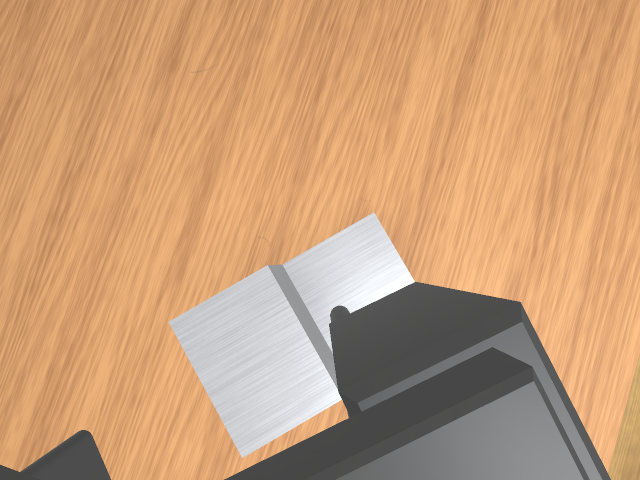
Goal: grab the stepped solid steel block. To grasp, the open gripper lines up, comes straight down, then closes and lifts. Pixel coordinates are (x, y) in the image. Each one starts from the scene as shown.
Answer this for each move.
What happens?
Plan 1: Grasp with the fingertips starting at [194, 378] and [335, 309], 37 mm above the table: It's held firmly, and lifts cleanly.
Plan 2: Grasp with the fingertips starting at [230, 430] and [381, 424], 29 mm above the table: A finger catches its edge, and pushes it aside.
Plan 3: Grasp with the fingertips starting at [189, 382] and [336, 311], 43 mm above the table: It's held firmly, and lifts cleanly.
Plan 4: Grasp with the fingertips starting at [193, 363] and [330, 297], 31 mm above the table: It's held firmly, and lifts cleanly.
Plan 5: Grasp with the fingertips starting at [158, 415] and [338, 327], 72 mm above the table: The fingers miss it, and close on air.
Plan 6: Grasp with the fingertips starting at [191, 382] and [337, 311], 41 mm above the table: It's held firmly, and lifts cleanly.
